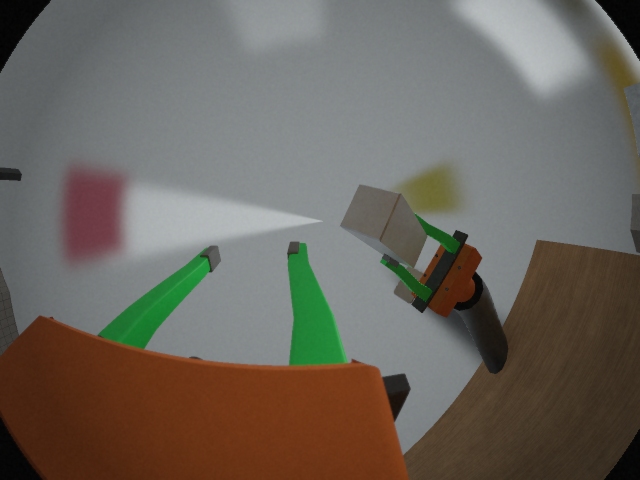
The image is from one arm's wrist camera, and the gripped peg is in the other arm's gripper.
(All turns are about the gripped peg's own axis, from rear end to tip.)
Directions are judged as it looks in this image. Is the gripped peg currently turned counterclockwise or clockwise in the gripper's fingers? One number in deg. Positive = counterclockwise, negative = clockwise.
8
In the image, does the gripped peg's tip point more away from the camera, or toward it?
toward
